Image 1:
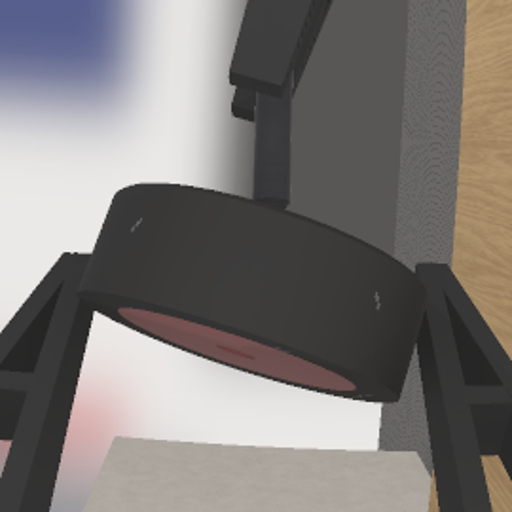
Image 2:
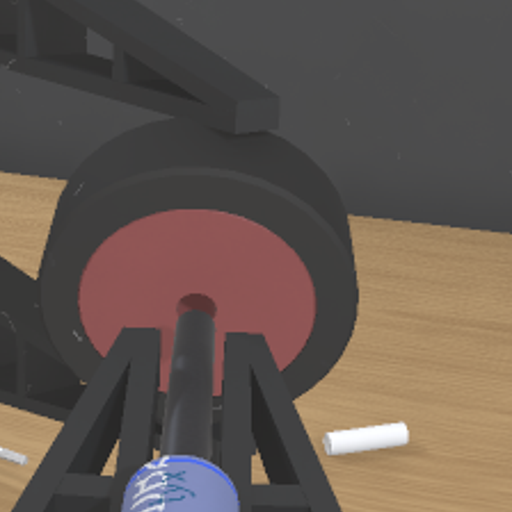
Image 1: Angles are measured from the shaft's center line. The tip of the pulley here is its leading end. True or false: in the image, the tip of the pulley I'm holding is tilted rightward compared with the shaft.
True
